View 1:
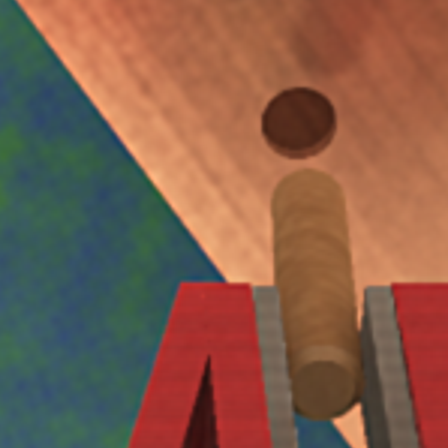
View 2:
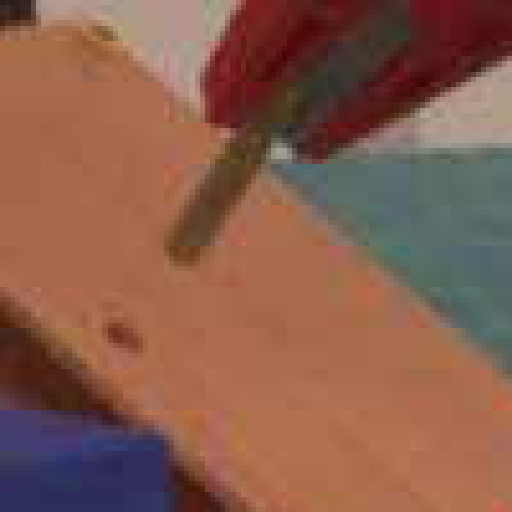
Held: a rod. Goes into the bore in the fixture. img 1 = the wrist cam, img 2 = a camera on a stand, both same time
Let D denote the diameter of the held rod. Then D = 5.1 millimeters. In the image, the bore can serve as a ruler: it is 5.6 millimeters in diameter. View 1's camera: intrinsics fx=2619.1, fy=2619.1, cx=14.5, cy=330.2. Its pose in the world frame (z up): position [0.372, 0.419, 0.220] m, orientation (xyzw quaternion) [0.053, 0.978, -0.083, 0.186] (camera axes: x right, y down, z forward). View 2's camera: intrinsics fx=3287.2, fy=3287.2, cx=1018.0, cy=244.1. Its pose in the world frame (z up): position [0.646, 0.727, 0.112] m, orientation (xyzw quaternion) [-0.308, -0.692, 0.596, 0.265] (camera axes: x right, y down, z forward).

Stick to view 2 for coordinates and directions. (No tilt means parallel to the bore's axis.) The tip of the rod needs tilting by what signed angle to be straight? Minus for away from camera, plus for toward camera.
+5°

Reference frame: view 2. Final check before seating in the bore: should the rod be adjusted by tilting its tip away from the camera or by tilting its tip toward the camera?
It should be adjusted by tilting its tip 5° toward the camera.

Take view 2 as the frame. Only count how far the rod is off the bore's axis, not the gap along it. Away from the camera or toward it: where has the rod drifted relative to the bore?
Toward it

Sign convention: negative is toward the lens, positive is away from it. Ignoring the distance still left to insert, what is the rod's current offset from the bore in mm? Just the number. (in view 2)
-1.0
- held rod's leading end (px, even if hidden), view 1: (307, 199)
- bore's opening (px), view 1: (299, 123)
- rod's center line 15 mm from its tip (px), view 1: (315, 294)
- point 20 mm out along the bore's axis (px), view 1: (323, 218)
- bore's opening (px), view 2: (124, 336)
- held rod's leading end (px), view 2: (178, 256)
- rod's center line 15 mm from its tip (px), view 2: (236, 166)
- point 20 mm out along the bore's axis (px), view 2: (204, 215)
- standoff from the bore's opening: 1.38 cm
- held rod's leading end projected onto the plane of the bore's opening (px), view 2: (123, 340)
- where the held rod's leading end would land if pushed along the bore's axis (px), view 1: (292, 134)
